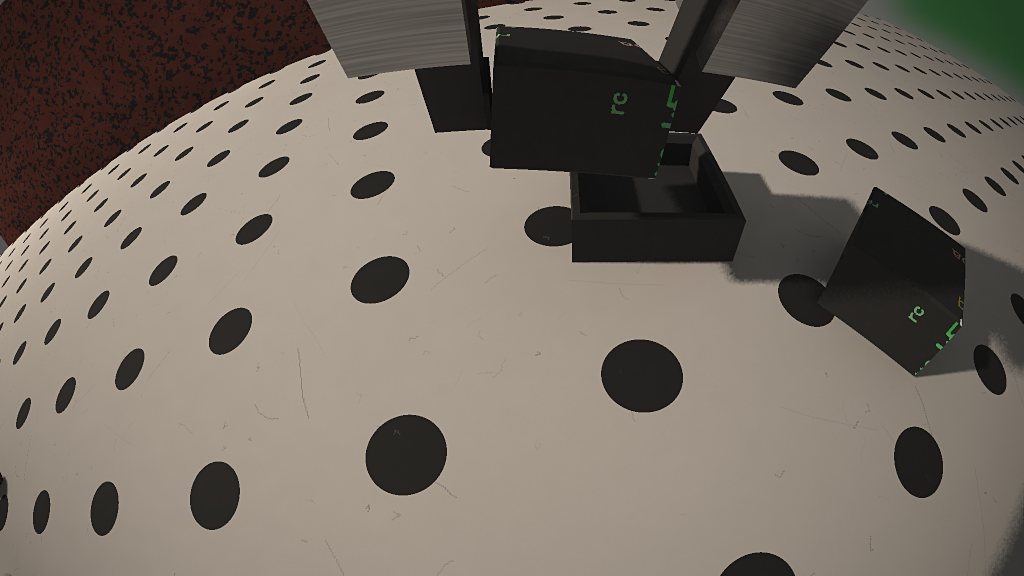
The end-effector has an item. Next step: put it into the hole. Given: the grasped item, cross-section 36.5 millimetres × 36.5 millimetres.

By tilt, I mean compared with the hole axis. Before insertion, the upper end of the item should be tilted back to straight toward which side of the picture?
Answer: Left
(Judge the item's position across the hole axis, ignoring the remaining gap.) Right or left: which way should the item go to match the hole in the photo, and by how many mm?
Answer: Right, 22.7 mm
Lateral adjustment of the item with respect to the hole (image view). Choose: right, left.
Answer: Right
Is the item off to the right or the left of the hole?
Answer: It's off to the left.
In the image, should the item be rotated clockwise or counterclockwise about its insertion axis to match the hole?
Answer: clockwise
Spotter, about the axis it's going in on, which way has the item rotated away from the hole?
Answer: Counterclockwise
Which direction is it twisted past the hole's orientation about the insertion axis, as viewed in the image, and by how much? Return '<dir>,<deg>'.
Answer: counterclockwise,6
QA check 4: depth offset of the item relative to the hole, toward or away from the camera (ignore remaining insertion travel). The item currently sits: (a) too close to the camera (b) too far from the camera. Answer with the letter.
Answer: a
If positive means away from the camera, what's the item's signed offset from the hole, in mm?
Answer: -12.1 mm
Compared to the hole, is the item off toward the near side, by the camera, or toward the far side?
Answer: Toward the near side, 12.1 mm.
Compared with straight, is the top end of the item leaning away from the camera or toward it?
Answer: Away
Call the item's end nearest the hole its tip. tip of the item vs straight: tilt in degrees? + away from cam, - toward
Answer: -4°
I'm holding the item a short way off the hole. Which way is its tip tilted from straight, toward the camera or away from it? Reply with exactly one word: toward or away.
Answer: toward
